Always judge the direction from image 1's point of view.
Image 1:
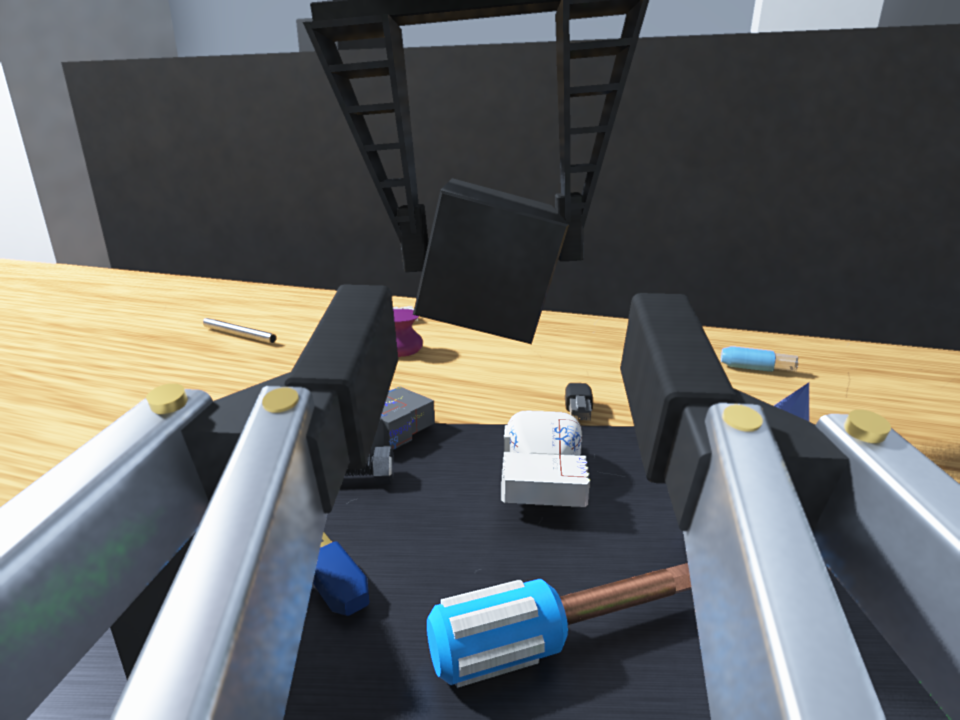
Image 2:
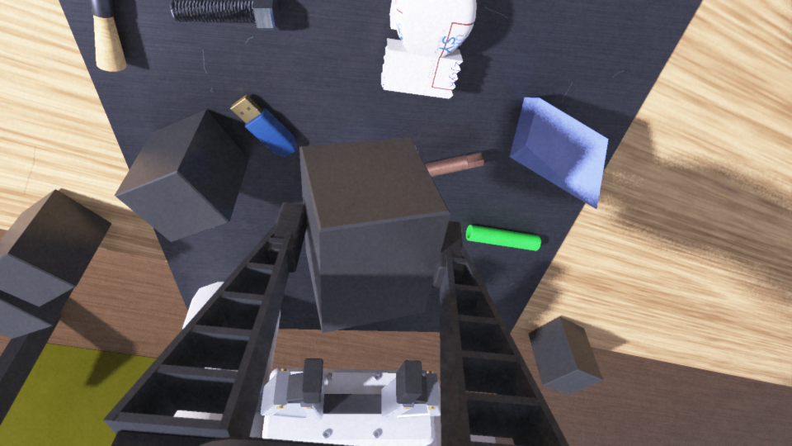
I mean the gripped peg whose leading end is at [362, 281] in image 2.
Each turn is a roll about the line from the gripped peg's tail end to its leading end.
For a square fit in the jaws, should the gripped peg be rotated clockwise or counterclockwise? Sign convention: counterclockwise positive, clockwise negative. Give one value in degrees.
19
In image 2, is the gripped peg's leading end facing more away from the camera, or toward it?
away
